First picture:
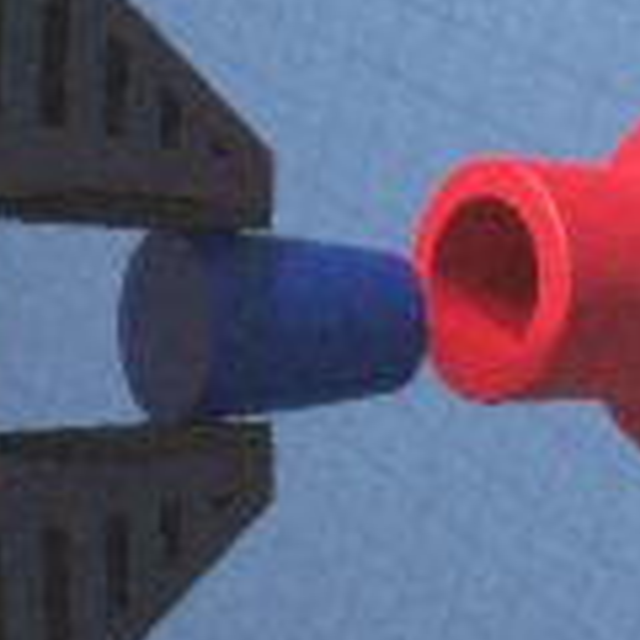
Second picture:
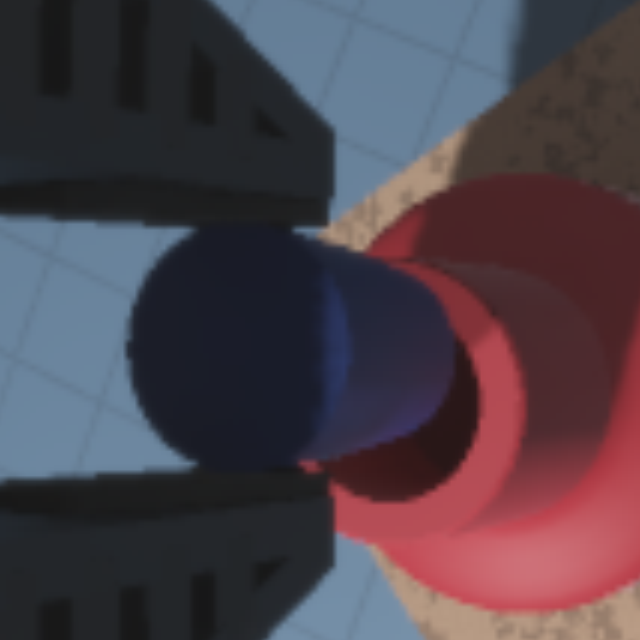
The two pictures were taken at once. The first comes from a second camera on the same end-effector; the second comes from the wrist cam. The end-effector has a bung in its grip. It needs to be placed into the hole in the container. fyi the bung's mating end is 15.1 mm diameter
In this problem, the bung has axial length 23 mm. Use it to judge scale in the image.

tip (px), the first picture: (385, 322)
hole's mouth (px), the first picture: (481, 280)
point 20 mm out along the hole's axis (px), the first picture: (300, 276)
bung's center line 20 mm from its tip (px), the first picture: (191, 326)
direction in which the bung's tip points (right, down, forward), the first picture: [0.68, -0.01, 0.73]
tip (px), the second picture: (374, 352)
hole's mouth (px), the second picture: (386, 401)
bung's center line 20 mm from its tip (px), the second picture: (254, 348)
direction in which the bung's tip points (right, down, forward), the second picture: [0.18, 0.04, 0.98]
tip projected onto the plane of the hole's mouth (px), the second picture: (419, 352)
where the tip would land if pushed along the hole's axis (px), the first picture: (462, 322)
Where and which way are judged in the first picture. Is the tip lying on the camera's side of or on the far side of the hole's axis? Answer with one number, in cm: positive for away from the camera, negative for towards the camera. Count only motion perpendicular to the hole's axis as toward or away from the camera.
0.27
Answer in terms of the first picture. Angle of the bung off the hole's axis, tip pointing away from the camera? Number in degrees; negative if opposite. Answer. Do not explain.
0
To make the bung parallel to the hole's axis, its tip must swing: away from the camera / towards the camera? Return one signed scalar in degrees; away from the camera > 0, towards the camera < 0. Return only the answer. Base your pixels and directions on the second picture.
0
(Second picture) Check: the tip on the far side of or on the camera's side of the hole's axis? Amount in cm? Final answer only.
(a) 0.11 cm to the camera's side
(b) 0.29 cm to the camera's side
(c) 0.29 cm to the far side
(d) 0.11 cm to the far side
b
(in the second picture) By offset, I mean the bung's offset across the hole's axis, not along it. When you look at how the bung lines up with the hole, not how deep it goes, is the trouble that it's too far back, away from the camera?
No
